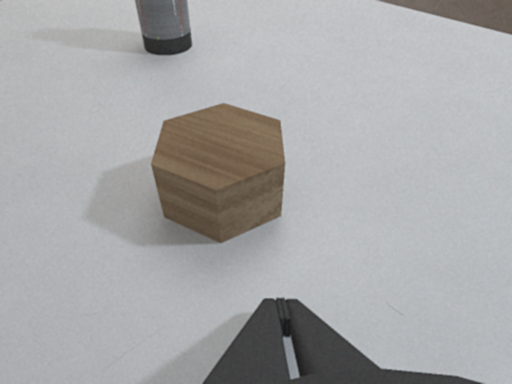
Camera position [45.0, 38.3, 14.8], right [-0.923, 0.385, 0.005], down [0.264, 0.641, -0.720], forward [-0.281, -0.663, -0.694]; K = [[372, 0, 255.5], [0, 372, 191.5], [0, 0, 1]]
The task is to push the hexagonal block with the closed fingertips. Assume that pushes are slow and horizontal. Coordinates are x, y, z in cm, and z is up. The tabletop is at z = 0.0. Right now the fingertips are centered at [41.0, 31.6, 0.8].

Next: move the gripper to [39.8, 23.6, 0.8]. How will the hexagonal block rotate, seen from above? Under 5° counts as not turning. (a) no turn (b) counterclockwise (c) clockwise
b

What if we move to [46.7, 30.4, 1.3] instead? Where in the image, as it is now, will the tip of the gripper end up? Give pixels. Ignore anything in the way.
[132, 325]

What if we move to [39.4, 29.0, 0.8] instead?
[287, 246]
